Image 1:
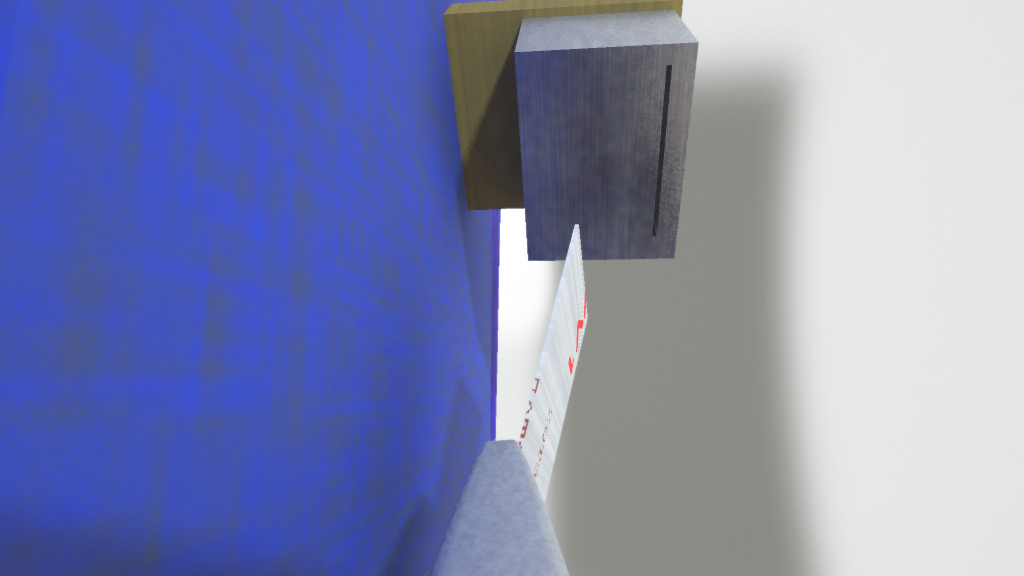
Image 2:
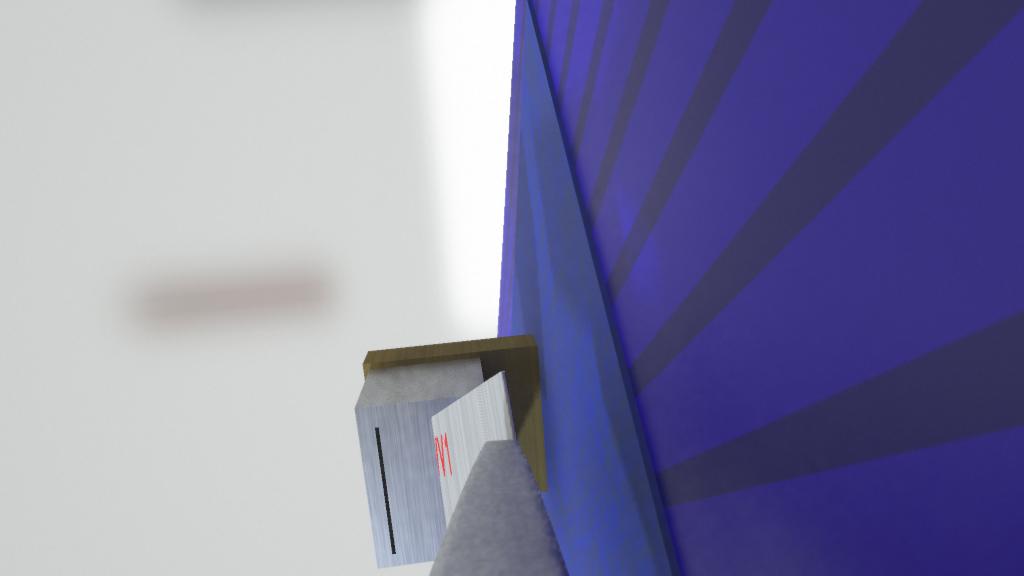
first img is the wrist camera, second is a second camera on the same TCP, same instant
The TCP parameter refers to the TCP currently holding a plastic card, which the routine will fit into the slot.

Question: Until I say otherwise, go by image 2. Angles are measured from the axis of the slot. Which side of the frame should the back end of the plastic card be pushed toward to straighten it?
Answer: Left
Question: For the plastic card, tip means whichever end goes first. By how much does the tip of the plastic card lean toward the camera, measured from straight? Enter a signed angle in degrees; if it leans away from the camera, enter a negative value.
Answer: -30.9°
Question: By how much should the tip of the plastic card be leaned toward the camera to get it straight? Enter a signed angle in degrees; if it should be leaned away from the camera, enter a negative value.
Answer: 30.9°
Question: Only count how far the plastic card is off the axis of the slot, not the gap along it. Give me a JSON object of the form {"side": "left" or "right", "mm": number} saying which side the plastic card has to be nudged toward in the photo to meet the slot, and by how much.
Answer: {"side": "left", "mm": 21}
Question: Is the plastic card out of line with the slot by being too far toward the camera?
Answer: Yes
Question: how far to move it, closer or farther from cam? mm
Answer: farther, 21 mm
